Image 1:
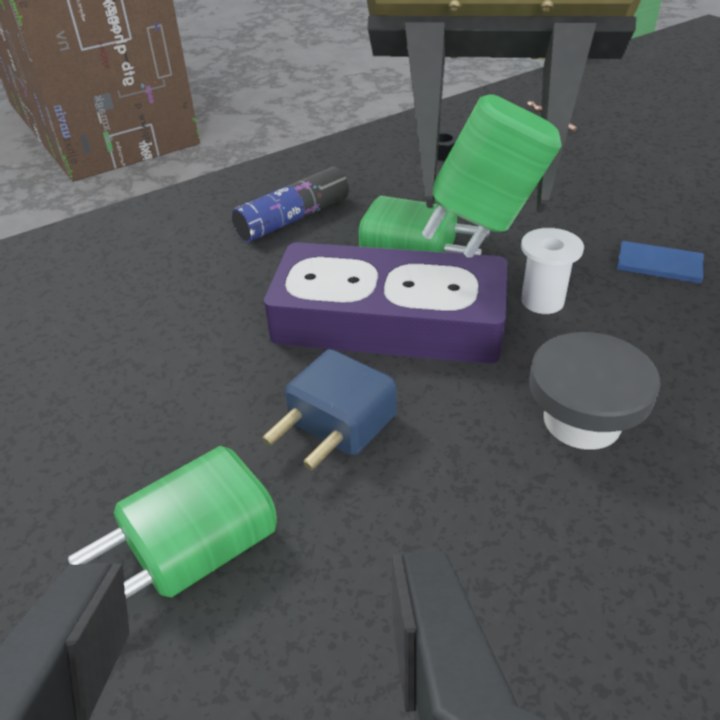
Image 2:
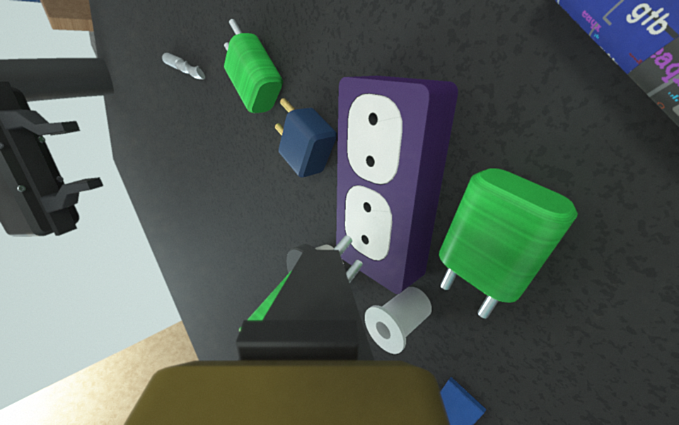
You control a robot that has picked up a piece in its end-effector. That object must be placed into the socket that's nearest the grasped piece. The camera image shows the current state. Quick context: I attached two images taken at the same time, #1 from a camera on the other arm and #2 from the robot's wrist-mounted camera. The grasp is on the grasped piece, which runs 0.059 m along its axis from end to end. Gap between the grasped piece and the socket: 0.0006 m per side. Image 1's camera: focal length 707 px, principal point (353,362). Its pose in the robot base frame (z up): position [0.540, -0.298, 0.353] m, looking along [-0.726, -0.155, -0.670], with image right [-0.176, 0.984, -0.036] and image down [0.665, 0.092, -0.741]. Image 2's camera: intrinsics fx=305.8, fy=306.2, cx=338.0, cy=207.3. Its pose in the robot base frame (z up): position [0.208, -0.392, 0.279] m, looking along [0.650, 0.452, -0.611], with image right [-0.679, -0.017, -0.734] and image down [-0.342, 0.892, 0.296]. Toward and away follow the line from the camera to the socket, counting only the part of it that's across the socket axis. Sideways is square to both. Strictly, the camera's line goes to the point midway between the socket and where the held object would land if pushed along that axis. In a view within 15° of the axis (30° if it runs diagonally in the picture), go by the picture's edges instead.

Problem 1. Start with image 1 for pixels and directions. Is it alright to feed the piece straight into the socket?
No. Tilt the piece's tail end 25° left and 4° to the near side, pivoting on its leading end. Shift the piece 5.8 mm left and 7.2 mm to the near side. Then guide it straight in.
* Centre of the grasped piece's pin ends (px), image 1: (447,245)
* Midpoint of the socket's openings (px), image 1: (431,285)
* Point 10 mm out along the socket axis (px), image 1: (431,265)
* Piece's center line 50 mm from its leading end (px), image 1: (510,138)
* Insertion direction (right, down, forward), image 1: [0.04, 0.74, 0.67]
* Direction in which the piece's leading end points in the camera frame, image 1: [-0.39, 0.69, 0.61]
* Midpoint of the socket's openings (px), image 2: (366,223)
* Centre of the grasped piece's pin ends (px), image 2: (354,250)
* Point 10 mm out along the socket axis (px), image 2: (352,230)
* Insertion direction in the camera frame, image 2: [0.73, -0.30, 0.61]
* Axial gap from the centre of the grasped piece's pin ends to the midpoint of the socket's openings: 15.5 mm
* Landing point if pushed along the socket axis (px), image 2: (376,238)
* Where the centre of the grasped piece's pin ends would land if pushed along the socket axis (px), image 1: (445,276)

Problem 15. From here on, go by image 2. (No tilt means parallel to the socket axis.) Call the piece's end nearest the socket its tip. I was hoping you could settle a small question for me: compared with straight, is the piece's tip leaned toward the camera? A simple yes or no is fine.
Yes

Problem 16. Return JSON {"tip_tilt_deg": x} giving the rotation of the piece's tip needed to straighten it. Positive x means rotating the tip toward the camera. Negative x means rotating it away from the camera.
{"tip_tilt_deg": -14}
